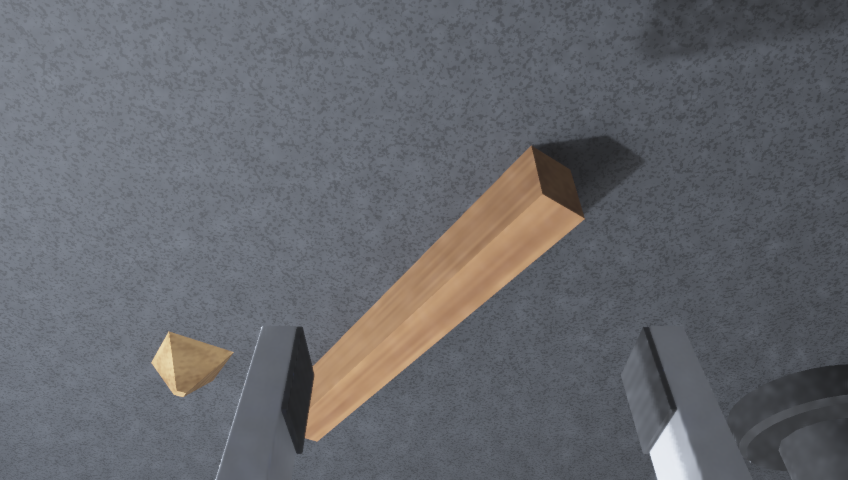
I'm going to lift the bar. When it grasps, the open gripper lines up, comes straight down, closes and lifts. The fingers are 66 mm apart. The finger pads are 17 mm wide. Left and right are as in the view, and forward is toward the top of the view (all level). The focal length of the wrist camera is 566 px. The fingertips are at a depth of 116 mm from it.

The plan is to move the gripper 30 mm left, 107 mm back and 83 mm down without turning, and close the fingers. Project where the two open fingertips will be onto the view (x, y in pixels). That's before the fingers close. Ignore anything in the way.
(302, 329) and (451, 329)

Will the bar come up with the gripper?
Yes

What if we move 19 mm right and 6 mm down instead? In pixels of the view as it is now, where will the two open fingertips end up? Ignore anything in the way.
(401, 329) and (712, 329)

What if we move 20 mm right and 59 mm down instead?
(411, 171) and (647, 172)

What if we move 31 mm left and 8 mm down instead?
(171, 320) and (478, 320)
